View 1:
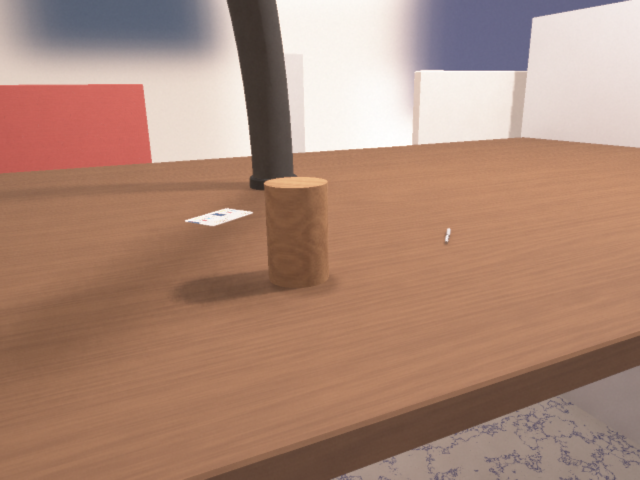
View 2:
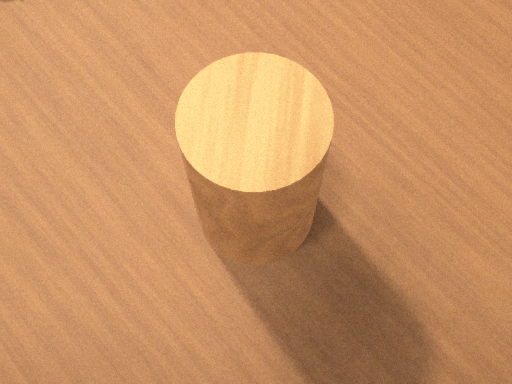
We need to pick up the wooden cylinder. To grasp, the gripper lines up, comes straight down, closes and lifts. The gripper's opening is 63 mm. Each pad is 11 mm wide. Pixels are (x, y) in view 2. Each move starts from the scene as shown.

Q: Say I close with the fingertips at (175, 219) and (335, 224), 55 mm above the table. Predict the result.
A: It slips out as the fingers close.

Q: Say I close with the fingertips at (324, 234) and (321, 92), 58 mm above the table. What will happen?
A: It slips out as the fingers close.

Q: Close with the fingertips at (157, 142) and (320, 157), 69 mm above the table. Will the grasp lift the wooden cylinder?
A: No
